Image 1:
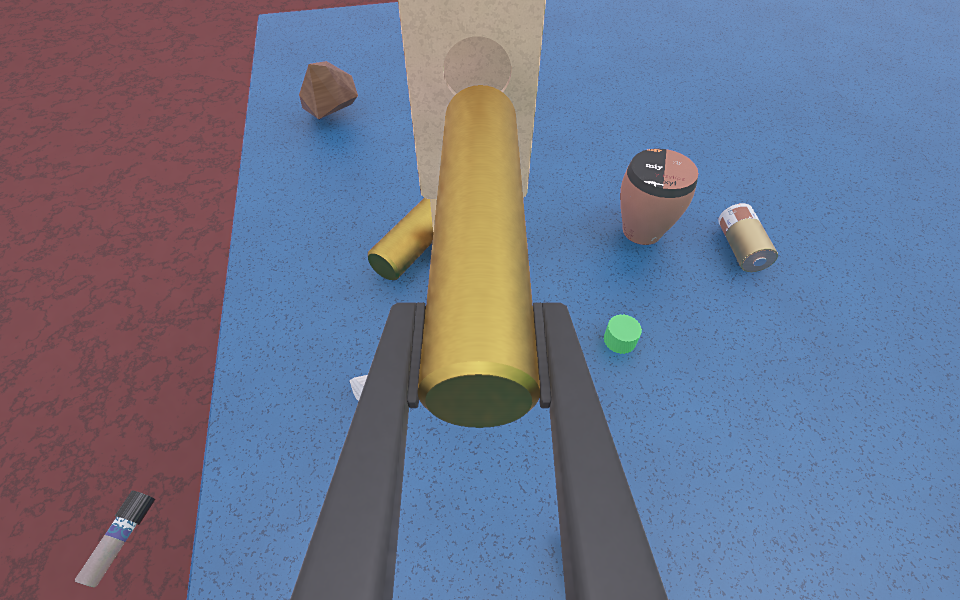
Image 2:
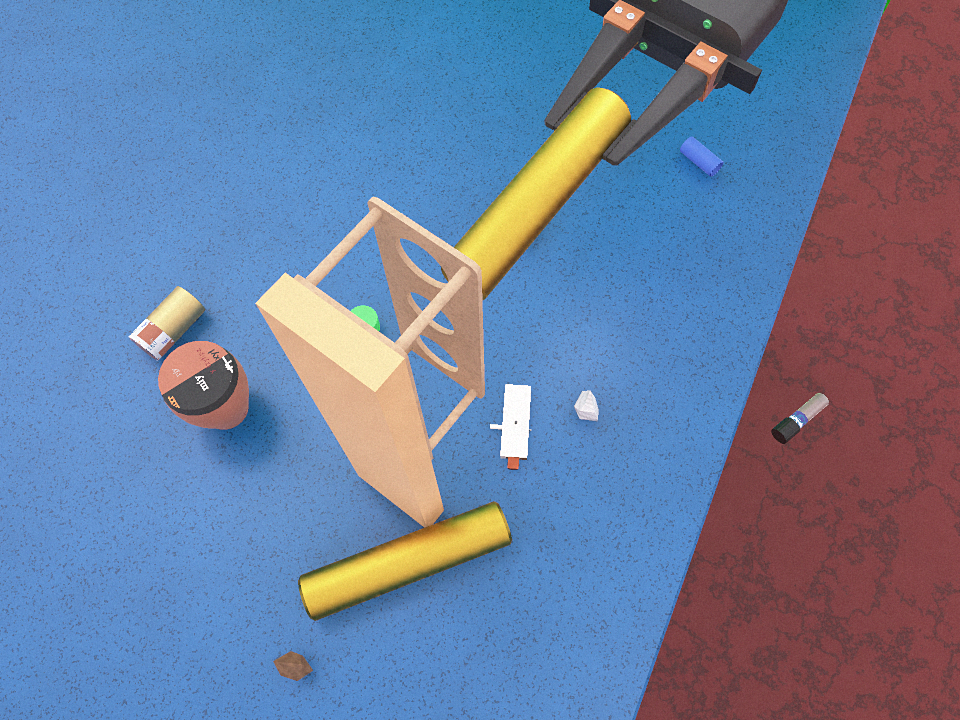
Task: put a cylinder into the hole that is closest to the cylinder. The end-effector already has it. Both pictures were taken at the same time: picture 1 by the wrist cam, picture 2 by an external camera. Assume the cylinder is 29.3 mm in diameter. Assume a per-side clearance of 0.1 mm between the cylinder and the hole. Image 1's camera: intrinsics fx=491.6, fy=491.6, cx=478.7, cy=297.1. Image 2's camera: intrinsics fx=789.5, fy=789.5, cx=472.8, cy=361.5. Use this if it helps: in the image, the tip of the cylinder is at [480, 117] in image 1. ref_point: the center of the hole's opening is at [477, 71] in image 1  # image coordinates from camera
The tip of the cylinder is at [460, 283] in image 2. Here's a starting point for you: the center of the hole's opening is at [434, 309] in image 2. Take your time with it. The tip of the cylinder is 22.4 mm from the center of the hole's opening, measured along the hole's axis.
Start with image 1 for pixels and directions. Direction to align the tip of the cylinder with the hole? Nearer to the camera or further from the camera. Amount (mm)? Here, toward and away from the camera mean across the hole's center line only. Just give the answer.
Nearer, 8.0 mm
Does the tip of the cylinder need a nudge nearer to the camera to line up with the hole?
Yes
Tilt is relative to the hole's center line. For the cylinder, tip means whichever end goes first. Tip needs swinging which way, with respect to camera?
Toward the camera.
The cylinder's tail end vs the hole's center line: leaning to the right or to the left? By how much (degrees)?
Left, 0.3°
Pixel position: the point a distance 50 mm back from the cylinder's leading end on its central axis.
[480, 190]
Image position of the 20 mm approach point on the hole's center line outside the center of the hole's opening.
[477, 96]
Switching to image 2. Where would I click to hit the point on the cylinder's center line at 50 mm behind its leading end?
[519, 214]
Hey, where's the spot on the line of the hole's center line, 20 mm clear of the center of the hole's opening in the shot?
[459, 280]
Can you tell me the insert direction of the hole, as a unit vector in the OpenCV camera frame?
[-0.61, 0.73, -0.30]
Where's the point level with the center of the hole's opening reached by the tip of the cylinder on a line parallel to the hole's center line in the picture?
[432, 315]
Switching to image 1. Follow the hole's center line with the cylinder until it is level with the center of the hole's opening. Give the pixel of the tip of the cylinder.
[480, 89]
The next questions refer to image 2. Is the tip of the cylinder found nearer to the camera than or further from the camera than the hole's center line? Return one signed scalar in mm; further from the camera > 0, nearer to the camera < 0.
8.0
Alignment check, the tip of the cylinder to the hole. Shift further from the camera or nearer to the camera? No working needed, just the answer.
Nearer
